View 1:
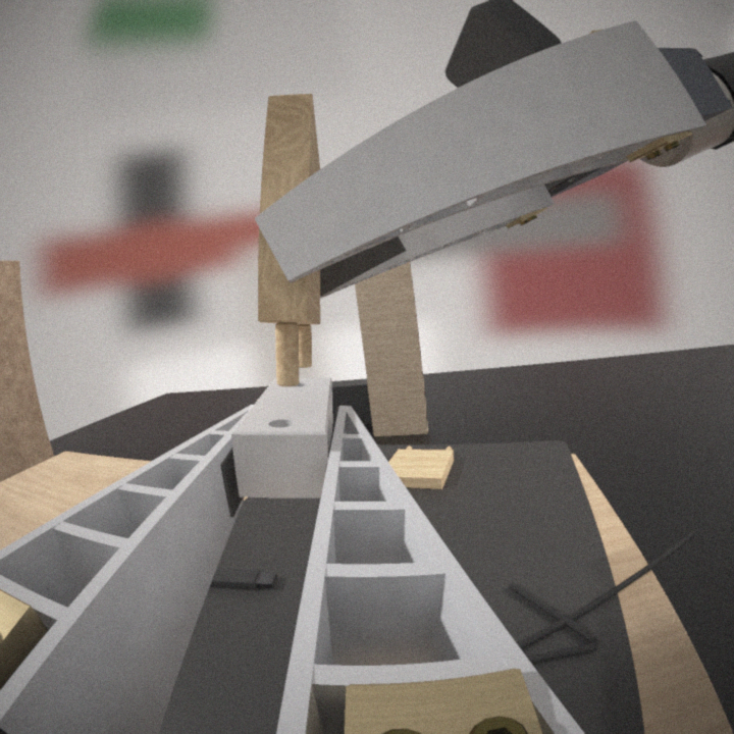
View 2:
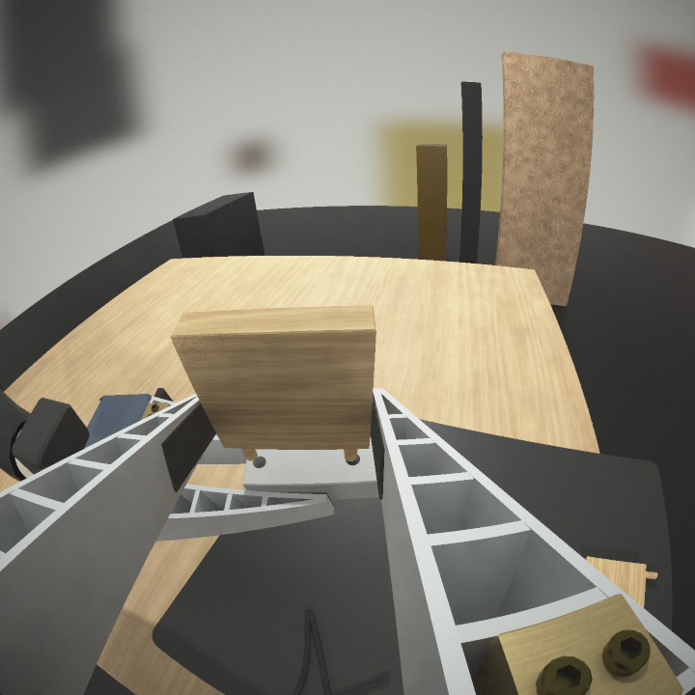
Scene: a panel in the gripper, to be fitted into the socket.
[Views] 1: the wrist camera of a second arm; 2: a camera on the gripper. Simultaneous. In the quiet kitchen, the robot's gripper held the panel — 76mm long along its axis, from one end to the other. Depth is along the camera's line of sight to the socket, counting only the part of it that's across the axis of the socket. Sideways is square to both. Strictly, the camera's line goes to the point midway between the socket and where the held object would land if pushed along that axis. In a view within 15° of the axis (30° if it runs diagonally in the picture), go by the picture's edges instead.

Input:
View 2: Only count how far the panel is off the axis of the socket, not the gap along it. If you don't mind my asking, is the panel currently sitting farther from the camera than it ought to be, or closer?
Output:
closer
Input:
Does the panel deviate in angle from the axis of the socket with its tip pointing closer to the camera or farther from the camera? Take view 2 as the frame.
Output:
farther
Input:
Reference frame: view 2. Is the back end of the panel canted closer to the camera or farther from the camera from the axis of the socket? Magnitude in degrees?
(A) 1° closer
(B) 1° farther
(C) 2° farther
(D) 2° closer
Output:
D
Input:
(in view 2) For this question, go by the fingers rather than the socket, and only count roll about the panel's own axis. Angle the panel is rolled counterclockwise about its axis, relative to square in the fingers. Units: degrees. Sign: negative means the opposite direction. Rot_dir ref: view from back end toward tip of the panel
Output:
0
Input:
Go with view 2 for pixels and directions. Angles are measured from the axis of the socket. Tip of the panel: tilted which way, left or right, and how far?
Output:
4° to the left
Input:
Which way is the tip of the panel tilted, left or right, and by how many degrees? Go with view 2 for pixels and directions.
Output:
Left, 4 degrees
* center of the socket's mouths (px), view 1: (291, 400)
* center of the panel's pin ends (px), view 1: (297, 374)
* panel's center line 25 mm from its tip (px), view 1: (296, 292)
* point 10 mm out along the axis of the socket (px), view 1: (290, 369)
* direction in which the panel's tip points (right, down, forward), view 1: [0.01, 1.00, 0.10]
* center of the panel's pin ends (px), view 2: (300, 457)
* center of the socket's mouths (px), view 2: (305, 461)
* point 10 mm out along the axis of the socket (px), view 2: (300, 450)
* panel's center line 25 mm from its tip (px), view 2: (292, 424)
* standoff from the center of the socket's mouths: 8 mm
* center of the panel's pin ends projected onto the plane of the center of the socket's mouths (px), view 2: (303, 465)
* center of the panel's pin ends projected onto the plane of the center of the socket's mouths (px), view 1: (298, 401)
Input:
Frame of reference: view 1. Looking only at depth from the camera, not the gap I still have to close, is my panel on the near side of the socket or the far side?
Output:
It's on the near side.
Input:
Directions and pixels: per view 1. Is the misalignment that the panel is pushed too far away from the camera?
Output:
No
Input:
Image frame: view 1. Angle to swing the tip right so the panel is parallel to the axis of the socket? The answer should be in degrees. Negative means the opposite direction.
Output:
1
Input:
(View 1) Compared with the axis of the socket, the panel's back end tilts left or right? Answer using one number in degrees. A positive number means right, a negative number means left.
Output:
1
